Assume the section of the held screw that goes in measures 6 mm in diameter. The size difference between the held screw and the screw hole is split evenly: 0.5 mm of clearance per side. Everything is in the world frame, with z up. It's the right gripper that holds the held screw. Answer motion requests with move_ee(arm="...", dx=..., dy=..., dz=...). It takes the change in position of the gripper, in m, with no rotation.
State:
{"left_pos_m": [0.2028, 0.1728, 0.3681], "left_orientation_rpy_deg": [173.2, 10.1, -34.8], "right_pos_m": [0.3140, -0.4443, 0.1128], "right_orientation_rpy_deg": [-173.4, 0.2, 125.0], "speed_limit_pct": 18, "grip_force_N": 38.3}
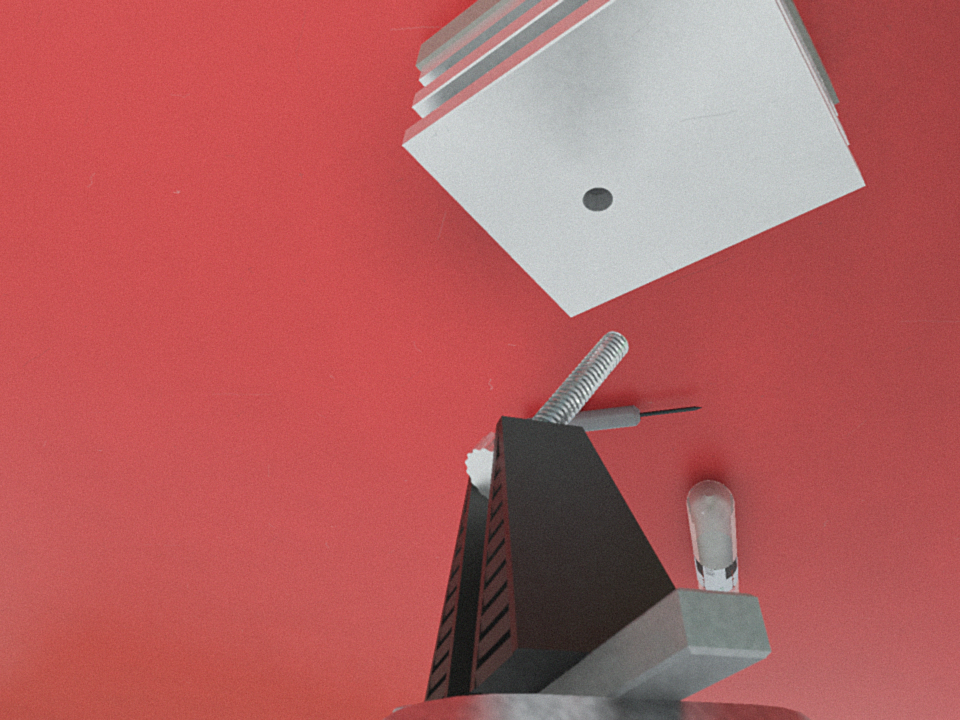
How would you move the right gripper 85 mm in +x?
move_ee(arm="right", dx=0.0850, dy=0.0000, dz=0.0000)
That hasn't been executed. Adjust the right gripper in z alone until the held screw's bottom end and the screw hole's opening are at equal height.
move_ee(arm="right", dx=0.0000, dy=0.0000, dz=-0.0367)
